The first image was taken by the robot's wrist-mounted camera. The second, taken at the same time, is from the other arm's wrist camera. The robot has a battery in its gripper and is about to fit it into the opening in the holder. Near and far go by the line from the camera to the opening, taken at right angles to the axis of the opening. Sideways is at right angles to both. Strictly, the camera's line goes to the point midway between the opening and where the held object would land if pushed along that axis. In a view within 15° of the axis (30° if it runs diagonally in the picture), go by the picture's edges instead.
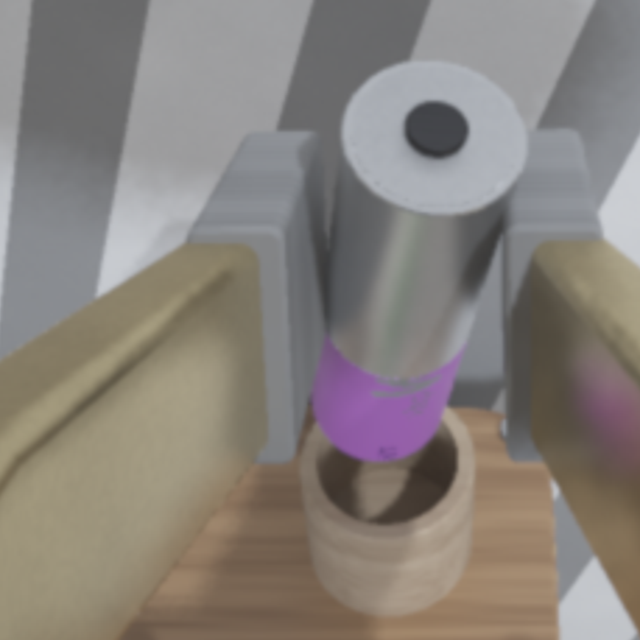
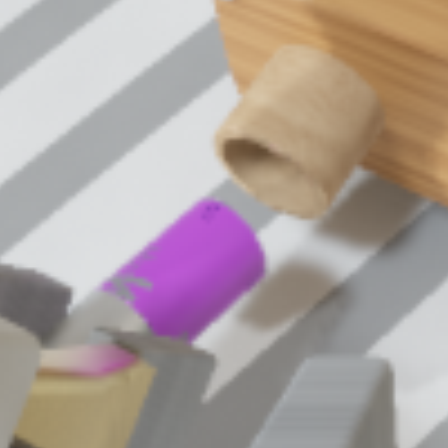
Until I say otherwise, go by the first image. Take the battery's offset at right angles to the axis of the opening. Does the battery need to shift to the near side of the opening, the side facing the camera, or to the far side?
near
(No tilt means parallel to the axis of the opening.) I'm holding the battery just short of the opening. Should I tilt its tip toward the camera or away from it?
Toward the camera.
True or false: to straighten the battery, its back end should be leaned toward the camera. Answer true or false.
false
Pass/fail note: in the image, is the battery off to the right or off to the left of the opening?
Off to the left
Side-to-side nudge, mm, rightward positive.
1 mm
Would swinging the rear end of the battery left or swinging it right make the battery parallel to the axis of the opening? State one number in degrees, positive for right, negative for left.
-6.0
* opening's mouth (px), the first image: [387, 459]
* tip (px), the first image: [378, 396]
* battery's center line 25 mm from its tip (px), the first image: [396, 315]
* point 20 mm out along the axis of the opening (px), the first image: [384, 375]
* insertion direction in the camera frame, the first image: [-0.02, 0.76, 0.65]
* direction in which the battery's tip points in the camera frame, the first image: [-0.14, 0.60, 0.78]
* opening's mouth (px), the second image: [267, 175]
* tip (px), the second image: [230, 238]
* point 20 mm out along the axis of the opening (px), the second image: [208, 259]
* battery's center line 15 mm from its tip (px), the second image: [174, 289]
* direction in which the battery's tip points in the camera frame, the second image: [0.53, -0.59, 0.60]
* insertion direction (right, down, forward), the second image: [0.44, -0.77, 0.46]
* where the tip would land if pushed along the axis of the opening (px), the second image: [272, 180]
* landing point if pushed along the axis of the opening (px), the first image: [381, 454]
